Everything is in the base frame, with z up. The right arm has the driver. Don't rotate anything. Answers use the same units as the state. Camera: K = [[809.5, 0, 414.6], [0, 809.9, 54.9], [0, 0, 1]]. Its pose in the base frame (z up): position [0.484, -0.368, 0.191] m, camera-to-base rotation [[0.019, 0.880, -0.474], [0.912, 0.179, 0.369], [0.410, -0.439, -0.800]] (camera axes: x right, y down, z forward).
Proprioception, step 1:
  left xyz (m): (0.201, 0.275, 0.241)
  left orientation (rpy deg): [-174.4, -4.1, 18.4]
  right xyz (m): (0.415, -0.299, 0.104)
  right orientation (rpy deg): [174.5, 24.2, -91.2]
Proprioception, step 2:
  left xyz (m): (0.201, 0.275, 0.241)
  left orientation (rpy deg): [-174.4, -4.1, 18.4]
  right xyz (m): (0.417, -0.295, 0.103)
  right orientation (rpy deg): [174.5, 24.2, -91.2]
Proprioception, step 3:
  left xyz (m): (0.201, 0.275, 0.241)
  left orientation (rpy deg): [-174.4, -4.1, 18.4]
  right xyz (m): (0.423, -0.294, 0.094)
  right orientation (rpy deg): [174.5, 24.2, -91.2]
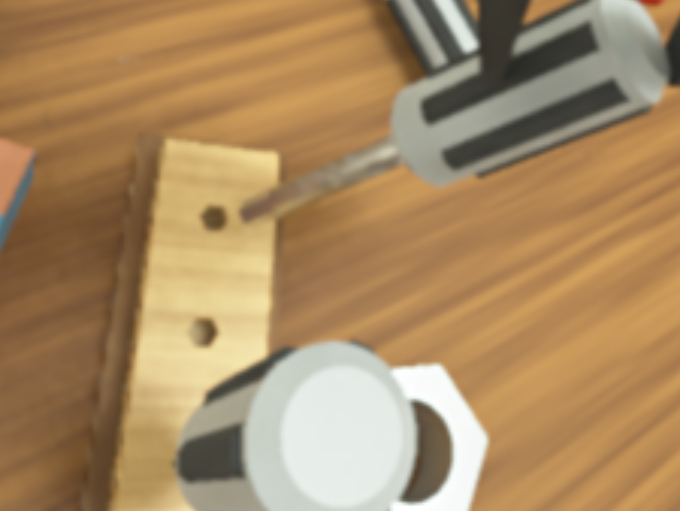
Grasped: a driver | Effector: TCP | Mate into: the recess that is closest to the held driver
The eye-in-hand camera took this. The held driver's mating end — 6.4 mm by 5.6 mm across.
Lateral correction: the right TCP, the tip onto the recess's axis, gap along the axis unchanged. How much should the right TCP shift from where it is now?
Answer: (0.000, -0.006, 0.000)
